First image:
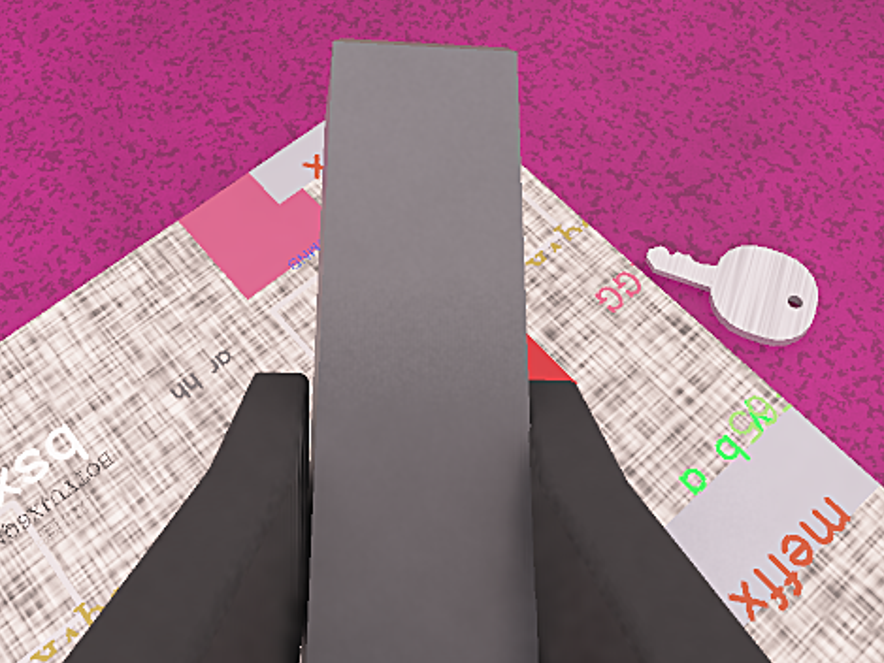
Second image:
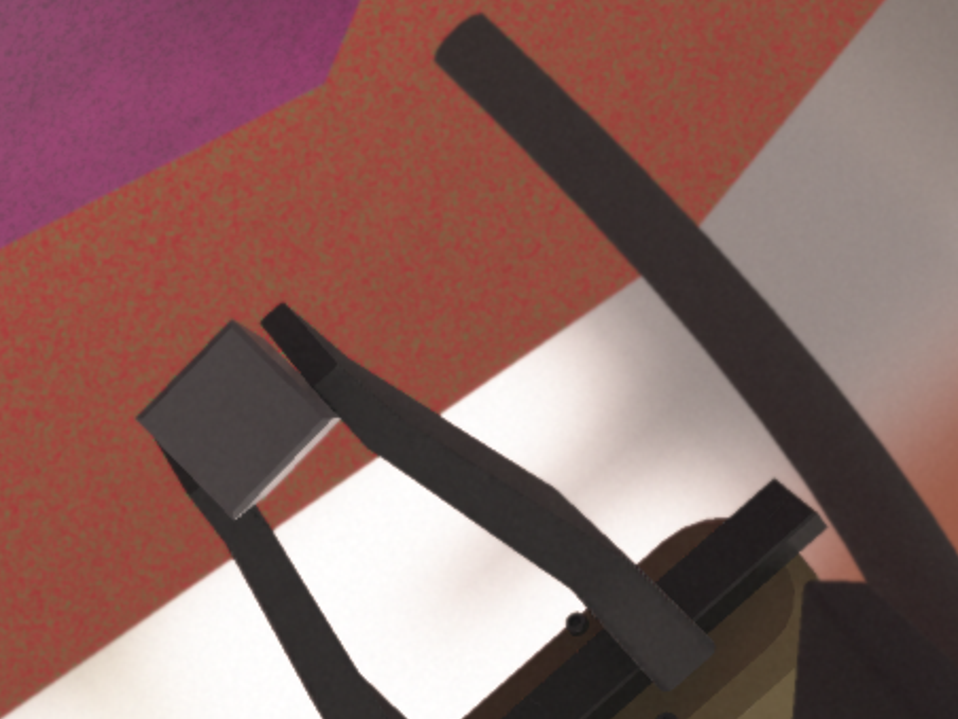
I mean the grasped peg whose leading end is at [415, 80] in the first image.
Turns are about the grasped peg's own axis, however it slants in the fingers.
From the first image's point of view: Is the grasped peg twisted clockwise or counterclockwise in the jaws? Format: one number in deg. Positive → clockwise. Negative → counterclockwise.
4
